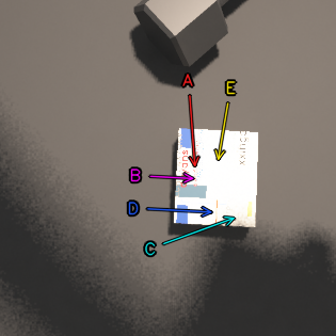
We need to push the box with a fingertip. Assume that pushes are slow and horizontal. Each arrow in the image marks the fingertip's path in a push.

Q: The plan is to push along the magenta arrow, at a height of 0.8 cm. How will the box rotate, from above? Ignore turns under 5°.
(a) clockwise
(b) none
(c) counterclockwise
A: b
